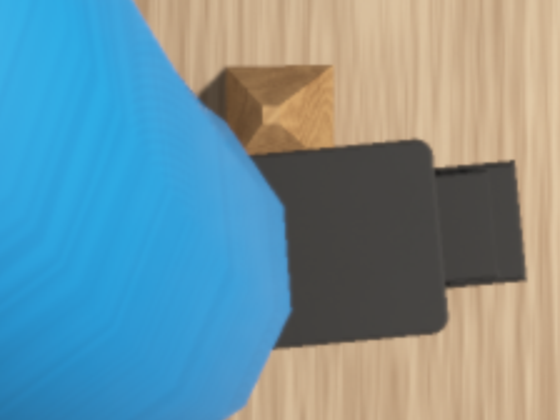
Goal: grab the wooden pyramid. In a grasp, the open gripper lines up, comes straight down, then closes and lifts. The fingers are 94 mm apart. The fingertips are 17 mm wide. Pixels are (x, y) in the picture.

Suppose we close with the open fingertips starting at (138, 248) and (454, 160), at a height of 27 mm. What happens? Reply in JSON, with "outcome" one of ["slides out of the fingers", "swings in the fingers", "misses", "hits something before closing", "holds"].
{"outcome": "misses"}
